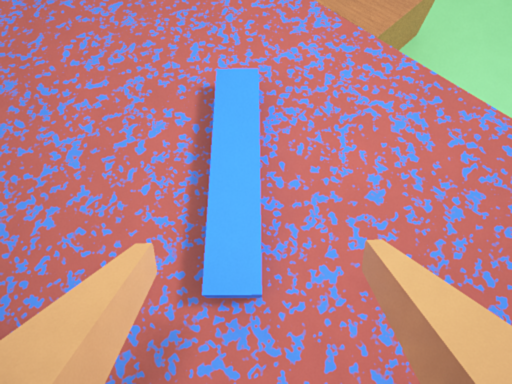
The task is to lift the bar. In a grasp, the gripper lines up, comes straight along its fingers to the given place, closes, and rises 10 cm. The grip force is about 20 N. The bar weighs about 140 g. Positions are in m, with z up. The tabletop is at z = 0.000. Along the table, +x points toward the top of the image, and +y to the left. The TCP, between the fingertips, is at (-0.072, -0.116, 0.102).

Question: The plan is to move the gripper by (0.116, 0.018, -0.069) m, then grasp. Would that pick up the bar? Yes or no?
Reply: No

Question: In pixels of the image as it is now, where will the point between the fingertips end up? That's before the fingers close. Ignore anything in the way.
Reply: (234, 126)

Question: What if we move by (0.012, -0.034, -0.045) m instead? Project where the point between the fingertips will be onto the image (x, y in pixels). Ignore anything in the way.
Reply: (320, 252)

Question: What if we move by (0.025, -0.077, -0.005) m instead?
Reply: (432, 200)

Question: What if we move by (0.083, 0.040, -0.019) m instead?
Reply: (188, 119)

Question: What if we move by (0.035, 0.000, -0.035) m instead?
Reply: (258, 207)
